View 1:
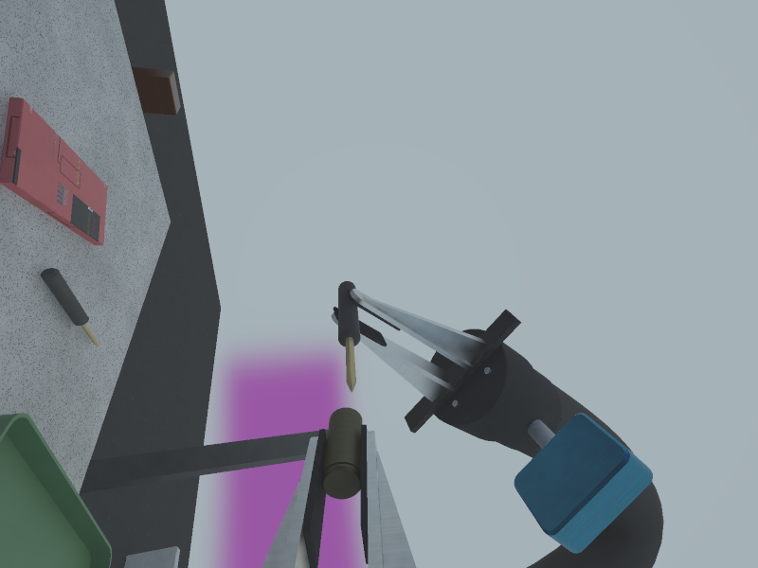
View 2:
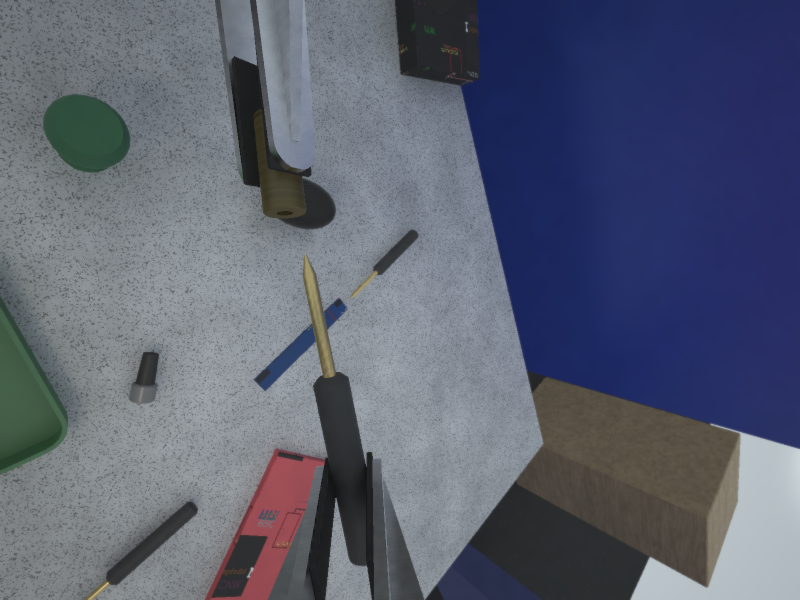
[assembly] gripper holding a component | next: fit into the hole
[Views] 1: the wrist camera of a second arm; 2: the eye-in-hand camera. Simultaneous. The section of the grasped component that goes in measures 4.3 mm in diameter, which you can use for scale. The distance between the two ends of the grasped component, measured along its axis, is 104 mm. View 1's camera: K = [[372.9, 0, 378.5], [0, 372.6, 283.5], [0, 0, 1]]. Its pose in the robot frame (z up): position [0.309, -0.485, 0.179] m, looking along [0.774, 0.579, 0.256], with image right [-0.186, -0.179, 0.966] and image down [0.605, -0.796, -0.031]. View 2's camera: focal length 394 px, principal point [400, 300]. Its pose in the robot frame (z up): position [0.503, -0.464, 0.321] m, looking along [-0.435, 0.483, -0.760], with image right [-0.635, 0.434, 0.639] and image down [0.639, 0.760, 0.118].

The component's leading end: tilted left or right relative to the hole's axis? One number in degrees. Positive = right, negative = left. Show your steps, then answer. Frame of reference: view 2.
Leading end at [305, 254]
50 mm back along its center line: [336, 406]
If it were straight, that would be at [321, 414]
The difference has a component of 15.9 px right
At about 3.22 px/mm, that's 15.9 / 3.22 = 4.9 mm
Its rear end leans asin(4.9 / 50) = 6° that way, so its leading end points left
Answer: -6
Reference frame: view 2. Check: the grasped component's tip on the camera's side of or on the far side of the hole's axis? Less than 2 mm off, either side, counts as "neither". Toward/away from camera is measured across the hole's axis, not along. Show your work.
View 2: leading end at [305, 254], hole at [284, 213]
View 1: leading end at [351, 392], hole at [345, 421]
Let g be the gap along the axis, d the offset away from view 2's camera, and s the offset to the right in view 2
s ≈ 4.8 mm
In view 2 it looks 12.8 mm out along the axis: 0.96 g + 0.27 d - 0.01 s = 12.8
In view 1 it looks 1.7 mm across the axis (right is positive): -0.92 d + 0.4 s = 1.7
Solving: g = 13.3 mm, d = 0.2 mm
Answer: neither
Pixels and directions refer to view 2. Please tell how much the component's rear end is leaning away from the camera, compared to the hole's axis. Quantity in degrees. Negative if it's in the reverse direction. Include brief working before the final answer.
If it were straight, the component would be seen about 80° from end-on
It's seen about 87° from end-on
Its rear end leans 87 - 80 = 7° away from the camera, so its leading end points towards the camera
Answer: 7
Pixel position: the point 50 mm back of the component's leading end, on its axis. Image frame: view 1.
[348, 329]
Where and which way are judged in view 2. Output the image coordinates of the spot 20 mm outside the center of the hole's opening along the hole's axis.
[291, 277]
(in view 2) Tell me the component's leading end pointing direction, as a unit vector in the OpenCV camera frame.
[-0.18, -0.98, -0.10]
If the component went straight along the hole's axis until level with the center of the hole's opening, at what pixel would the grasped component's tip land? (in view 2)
[300, 212]
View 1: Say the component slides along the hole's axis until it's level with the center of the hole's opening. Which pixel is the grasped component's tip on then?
[351, 411]
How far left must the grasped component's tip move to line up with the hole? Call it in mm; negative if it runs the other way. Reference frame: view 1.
1.7
